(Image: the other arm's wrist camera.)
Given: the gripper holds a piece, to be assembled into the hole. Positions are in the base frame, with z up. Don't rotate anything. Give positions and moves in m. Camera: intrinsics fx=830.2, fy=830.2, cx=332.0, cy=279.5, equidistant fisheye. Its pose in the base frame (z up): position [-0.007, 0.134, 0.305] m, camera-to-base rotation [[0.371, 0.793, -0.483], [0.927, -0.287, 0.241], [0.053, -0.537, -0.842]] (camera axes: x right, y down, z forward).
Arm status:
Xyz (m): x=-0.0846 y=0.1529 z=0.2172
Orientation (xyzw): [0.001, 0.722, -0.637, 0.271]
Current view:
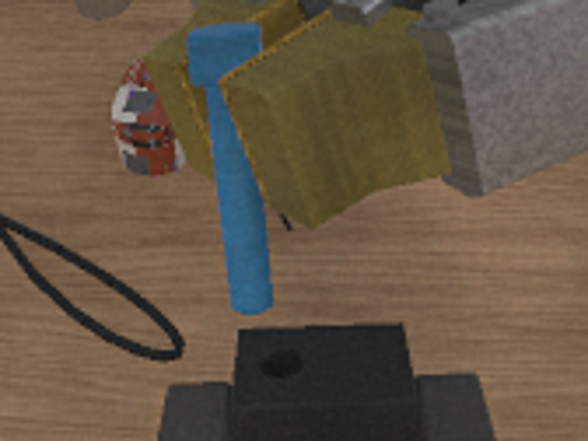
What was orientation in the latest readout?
[0.001, 0.722, -0.637, 0.271]
